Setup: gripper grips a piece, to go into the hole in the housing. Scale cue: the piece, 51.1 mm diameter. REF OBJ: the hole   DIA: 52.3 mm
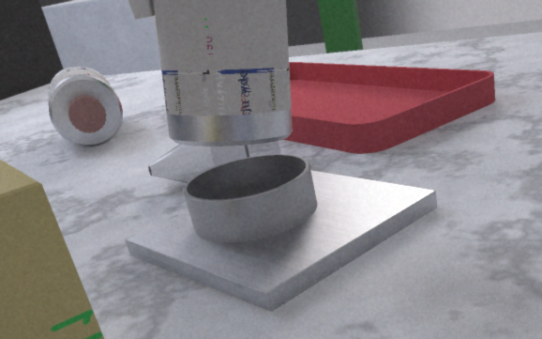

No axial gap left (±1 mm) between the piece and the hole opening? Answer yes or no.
no
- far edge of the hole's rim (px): (242, 159)
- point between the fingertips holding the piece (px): (223, 1)
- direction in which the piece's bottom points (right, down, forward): [0.02, 0.94, 0.34]
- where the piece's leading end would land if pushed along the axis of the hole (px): (241, 175)
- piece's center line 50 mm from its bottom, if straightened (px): (200, 12)
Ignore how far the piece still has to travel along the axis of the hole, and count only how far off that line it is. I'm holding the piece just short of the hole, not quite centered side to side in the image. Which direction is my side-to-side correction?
Rightward.
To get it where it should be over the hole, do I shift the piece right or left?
right
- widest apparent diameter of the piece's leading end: 113 px
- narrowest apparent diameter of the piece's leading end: 14 px
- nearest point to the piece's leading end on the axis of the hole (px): (237, 138)
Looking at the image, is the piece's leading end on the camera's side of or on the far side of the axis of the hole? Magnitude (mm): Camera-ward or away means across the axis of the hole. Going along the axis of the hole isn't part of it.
far side, 2.0 mm
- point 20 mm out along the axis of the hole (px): (235, 130)
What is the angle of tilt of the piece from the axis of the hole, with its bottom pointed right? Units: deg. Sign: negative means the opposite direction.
-9
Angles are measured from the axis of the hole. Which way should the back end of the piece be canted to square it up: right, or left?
It should be canted left.
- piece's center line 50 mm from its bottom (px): (221, 10)
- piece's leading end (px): (232, 138)
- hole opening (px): (246, 175)
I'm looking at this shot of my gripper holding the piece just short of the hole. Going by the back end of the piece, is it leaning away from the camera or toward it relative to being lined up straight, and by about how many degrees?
Away from the camera, 7°
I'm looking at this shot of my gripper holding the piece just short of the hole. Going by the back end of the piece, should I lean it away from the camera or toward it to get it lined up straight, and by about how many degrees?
Toward the camera, 7°
